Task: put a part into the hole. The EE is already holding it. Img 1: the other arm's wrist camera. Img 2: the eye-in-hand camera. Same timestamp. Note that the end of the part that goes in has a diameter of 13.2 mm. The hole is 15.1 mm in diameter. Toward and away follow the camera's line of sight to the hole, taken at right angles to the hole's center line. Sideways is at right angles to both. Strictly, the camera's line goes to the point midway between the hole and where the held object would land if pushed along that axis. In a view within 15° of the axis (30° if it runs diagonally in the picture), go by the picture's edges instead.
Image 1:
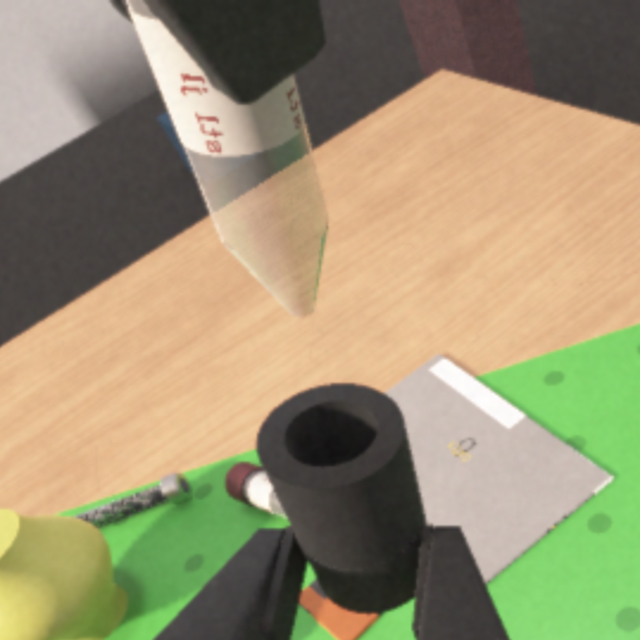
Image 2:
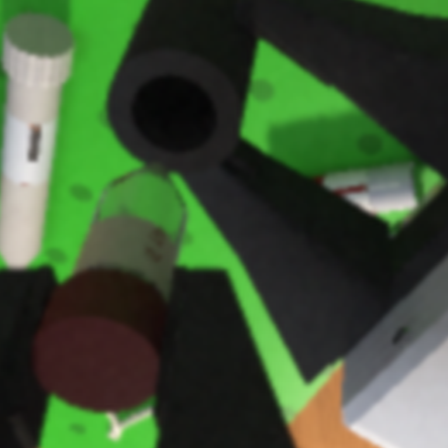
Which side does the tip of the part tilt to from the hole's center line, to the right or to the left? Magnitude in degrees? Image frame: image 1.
0.1° left
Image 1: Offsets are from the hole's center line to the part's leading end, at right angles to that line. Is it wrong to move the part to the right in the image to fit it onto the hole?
Yes
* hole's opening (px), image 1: (331,432)
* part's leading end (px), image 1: (302,309)
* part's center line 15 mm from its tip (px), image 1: (266,199)
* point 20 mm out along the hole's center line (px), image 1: (294,327)
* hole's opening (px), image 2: (174,114)
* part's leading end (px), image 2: (155,171)
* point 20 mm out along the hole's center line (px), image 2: (156,172)
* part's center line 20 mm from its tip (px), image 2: (134,242)
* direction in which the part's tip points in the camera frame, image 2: [0.01, -0.64, 0.77]
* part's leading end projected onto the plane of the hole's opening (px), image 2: (176,106)
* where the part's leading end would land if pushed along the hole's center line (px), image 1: (341,429)
